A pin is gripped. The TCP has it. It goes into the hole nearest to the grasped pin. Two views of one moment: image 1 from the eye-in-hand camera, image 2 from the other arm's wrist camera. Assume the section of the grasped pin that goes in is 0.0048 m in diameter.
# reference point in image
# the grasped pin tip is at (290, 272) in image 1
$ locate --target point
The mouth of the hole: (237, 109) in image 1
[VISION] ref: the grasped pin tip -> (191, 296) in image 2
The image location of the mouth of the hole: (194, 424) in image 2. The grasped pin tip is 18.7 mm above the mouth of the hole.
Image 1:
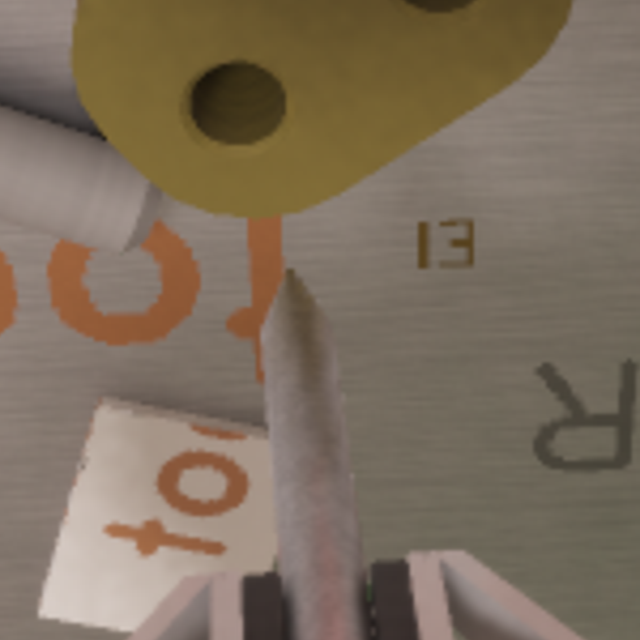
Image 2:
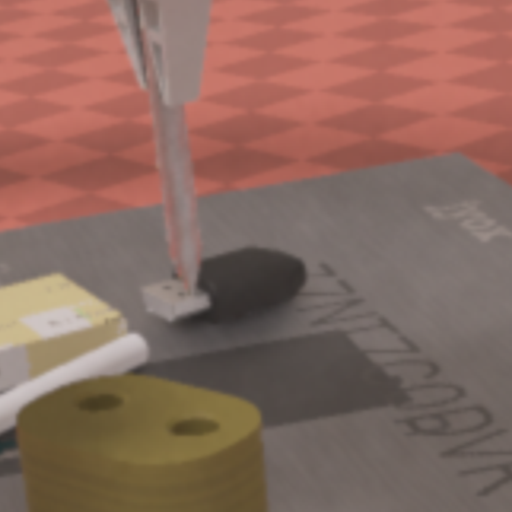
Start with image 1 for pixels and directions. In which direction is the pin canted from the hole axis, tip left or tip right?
left
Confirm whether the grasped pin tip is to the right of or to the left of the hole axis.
right
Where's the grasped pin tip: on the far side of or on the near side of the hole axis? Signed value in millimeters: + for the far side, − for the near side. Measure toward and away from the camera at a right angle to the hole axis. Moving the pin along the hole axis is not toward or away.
2.1
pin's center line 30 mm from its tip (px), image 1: (323, 578)
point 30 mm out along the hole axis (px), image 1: (239, 352)
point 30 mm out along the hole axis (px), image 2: (176, 232)
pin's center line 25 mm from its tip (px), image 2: (170, 131)
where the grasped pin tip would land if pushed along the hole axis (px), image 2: (202, 413)
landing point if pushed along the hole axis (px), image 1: (284, 131)
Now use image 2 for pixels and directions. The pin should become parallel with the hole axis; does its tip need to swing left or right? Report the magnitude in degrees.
left, 1.6 degrees
